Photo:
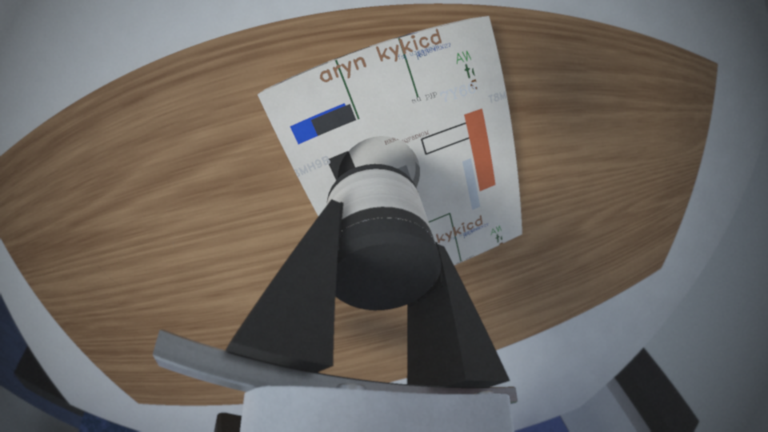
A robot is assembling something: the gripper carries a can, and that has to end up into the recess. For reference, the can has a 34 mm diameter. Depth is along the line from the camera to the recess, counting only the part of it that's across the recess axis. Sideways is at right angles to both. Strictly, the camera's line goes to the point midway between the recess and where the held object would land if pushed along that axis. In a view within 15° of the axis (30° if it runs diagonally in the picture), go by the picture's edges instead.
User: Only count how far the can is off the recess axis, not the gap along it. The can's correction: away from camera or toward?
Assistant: Toward the camera.
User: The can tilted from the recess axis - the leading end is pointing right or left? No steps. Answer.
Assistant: Right
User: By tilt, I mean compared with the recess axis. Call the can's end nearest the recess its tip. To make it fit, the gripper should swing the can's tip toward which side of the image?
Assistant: Left
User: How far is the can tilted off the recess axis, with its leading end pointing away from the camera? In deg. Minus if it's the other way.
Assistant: -6
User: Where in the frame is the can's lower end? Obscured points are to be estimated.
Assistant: x=372, y=200
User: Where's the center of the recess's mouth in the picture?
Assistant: x=379, y=176
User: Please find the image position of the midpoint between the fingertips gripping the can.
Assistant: x=378, y=237
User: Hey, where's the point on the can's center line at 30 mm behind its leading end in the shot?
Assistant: x=380, y=260
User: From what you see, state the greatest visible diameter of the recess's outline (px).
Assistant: 84 px
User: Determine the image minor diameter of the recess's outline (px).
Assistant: 75 px
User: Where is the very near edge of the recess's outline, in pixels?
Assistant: x=363, y=140
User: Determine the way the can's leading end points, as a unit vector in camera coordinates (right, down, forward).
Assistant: [-0.11, -0.63, 0.77]
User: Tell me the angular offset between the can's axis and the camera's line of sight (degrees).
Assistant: 37 degrees
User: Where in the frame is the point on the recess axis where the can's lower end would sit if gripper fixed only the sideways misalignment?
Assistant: x=387, y=192
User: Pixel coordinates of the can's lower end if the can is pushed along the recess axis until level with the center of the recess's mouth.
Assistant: x=366, y=184
